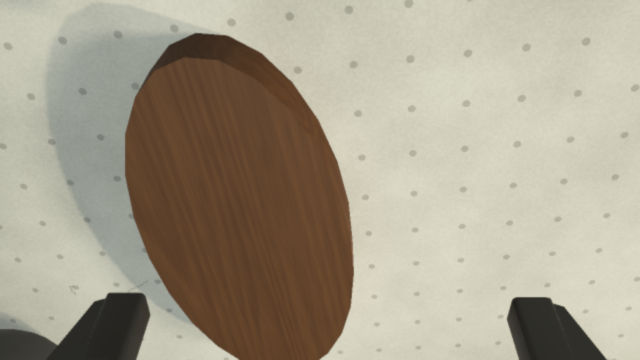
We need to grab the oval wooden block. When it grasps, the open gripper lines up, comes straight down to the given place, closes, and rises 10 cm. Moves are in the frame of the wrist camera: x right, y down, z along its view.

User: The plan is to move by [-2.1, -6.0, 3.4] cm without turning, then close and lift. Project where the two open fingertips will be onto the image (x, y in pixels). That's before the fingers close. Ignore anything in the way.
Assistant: [105, 34] and [379, 35]

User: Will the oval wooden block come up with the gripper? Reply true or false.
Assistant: false
